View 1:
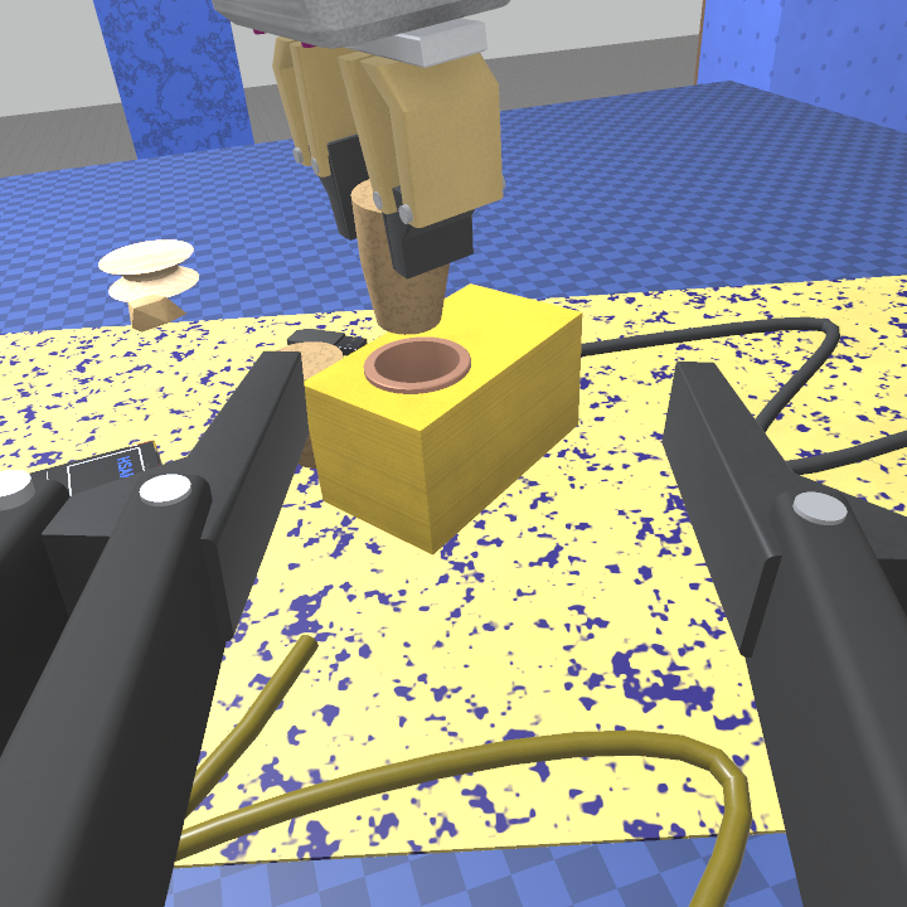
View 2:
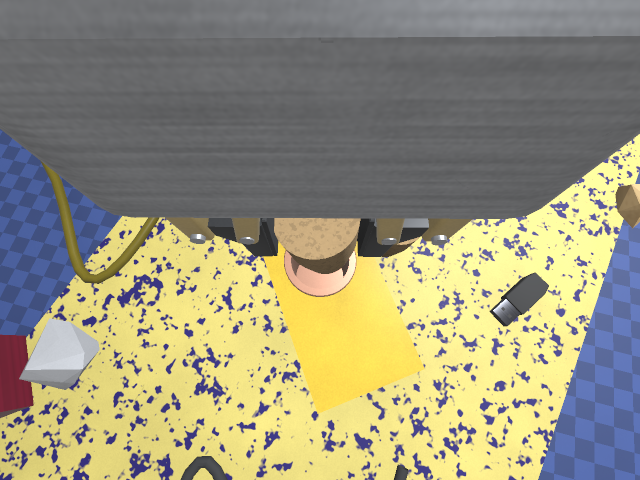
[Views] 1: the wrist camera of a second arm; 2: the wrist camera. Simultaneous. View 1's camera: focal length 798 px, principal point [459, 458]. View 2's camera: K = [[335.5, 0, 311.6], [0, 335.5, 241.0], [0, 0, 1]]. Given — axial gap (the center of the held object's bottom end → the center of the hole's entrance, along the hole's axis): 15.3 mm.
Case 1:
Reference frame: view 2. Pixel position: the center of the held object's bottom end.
[325, 251]

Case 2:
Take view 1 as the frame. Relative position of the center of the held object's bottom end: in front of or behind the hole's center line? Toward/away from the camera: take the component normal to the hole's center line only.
behind

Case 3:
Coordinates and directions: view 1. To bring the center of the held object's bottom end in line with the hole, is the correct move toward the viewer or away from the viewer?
toward

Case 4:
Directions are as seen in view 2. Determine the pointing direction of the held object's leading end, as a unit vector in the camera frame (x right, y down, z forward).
[0.12, 0.30, 0.95]

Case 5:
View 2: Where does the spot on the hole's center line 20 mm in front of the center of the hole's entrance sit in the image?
[320, 248]

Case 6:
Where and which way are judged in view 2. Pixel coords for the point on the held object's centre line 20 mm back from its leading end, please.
[321, 237]

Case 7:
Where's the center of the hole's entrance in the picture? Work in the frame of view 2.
[320, 259]

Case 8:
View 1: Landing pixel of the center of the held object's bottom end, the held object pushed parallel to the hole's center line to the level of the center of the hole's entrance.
[413, 358]

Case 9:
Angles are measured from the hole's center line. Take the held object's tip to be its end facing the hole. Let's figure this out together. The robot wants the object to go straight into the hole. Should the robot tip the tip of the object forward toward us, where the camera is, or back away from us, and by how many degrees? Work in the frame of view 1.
Forward toward us, 5 degrees.

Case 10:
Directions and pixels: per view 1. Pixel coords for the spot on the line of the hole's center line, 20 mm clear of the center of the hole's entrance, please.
[411, 306]

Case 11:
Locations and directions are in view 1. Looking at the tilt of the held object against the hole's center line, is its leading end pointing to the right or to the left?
left

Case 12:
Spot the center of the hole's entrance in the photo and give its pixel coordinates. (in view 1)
[417, 361]

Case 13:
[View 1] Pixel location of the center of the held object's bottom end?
[408, 317]

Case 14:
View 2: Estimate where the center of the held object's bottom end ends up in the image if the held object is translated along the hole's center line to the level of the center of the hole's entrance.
[324, 259]

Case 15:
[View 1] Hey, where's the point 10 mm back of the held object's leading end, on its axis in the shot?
[407, 290]
